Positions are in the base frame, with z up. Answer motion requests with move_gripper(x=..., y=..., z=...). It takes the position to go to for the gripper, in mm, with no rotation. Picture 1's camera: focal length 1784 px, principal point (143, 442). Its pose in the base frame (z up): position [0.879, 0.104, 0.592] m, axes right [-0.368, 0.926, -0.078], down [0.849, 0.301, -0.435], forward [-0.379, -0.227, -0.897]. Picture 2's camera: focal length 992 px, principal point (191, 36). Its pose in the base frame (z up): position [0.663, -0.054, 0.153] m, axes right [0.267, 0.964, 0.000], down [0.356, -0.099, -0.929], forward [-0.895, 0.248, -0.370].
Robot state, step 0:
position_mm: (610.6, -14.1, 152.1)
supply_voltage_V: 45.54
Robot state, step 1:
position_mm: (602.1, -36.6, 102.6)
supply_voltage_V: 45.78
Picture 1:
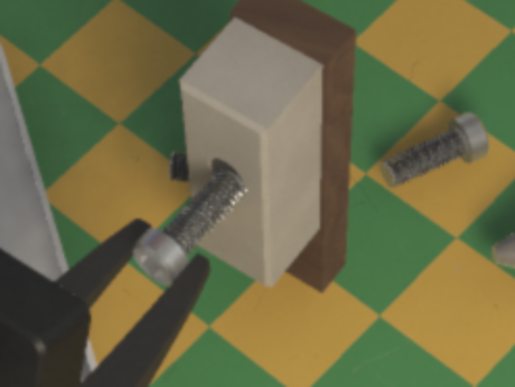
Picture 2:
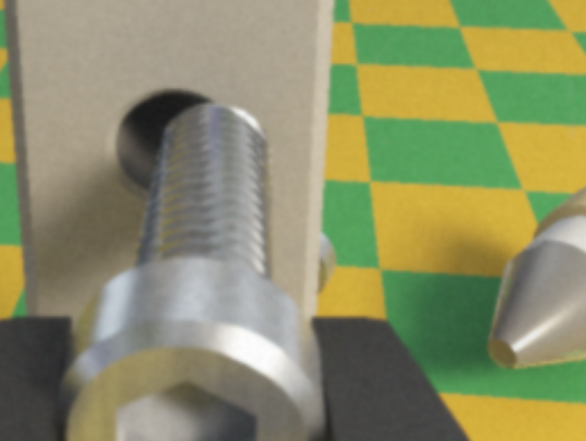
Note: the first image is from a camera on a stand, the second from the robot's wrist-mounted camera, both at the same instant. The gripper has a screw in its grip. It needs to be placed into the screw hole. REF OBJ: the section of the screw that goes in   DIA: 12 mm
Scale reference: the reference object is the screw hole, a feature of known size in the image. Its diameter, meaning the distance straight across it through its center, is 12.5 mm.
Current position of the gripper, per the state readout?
(602.1, -36.6, 102.6)
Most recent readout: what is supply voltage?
45.78 V
